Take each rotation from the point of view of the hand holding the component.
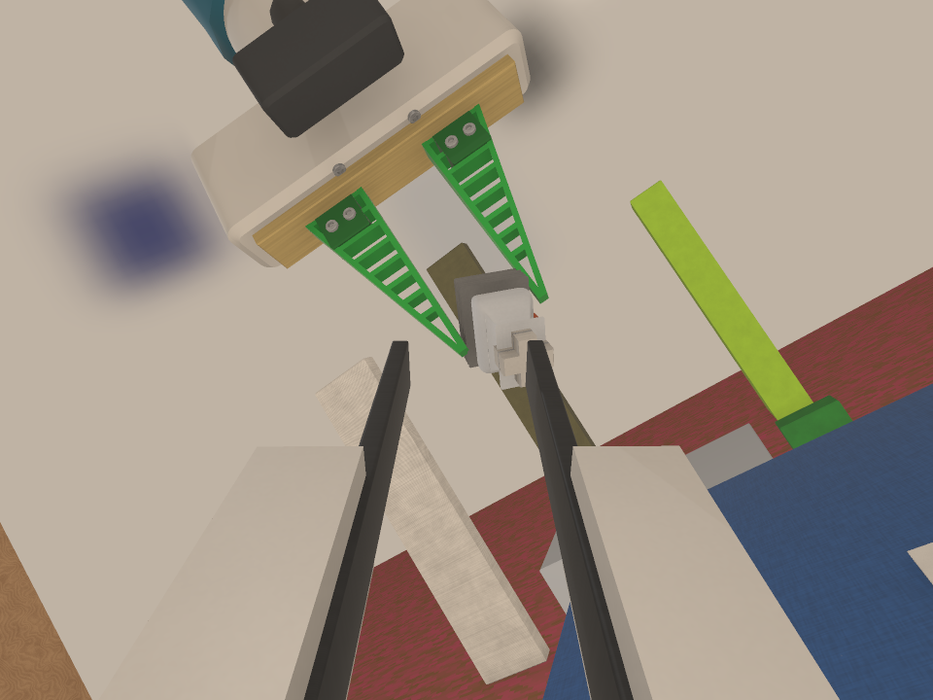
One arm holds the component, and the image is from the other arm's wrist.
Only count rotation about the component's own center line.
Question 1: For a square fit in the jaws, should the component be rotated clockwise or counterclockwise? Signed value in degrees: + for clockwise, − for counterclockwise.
26
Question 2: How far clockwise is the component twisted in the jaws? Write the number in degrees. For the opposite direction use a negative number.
-26
